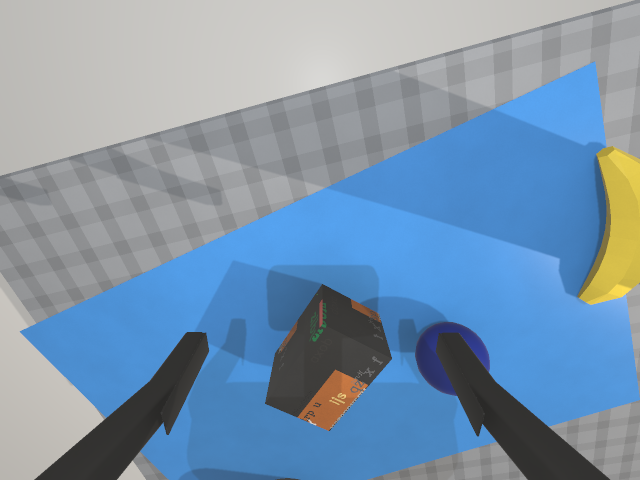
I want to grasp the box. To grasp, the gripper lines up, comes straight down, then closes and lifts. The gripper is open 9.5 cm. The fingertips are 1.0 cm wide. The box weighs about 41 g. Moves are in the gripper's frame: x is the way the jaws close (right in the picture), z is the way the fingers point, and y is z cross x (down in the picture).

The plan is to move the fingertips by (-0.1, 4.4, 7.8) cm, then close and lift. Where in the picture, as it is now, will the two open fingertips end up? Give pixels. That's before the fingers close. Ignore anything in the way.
(253, 317) and (388, 318)

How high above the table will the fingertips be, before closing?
1.2 cm

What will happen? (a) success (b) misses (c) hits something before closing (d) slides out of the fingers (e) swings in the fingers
a

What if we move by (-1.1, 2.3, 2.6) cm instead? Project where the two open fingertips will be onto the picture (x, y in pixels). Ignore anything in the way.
(210, 343) and (392, 344)

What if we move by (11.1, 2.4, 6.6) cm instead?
(422, 303) and (571, 303)

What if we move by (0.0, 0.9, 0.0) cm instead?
(210, 359) and (434, 360)

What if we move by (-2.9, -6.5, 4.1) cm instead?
(157, 167) and (363, 167)

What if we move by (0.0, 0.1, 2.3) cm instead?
(224, 310) and (420, 310)

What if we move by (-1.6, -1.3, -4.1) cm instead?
(92, 401) and (436, 403)

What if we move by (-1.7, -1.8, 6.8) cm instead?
(214, 240) and (373, 240)
